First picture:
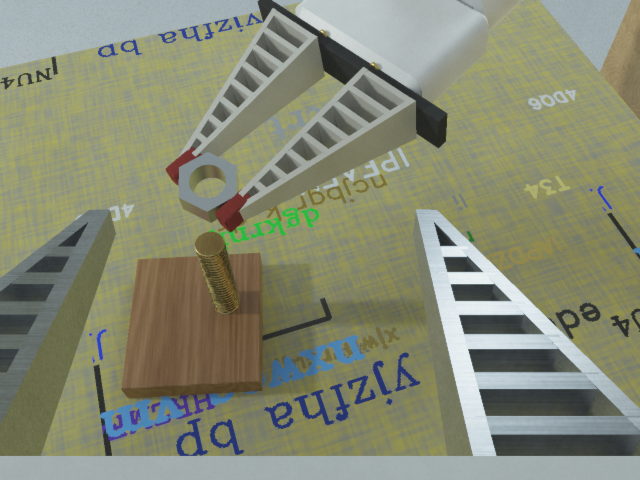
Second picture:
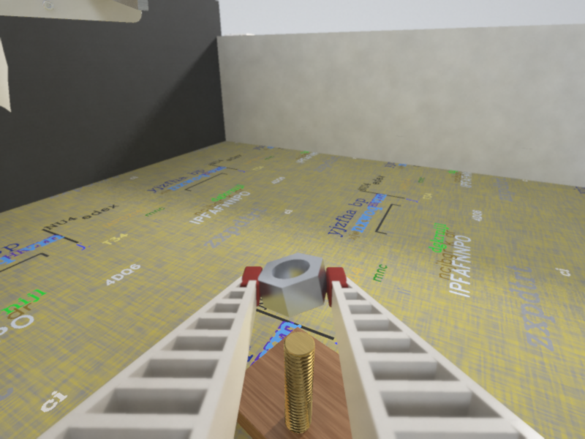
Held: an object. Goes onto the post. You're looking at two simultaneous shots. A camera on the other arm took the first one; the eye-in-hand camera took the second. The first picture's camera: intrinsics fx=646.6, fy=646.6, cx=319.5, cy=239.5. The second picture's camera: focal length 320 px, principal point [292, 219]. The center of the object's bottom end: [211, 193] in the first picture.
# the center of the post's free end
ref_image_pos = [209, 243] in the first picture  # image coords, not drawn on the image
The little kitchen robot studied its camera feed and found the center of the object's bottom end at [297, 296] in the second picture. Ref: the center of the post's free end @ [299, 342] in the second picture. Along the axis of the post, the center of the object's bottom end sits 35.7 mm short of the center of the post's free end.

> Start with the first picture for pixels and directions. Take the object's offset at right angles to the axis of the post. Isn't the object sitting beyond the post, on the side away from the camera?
Yes
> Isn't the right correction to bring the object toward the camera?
Yes
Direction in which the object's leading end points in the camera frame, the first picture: [-0.03, 0.35, 0.94]
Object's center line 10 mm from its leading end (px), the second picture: [292, 276]
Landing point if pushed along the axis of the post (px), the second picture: [296, 354]
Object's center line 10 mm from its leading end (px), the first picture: [208, 184]
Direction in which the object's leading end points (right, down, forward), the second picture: [0.20, 0.93, 0.31]
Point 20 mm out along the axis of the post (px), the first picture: [202, 220]
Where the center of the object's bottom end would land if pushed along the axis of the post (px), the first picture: [222, 236]
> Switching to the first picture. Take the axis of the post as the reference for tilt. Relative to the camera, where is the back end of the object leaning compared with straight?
Toward the camera
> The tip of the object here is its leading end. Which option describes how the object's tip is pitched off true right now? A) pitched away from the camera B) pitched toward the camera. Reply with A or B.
A
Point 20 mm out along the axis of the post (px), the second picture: [300, 312]
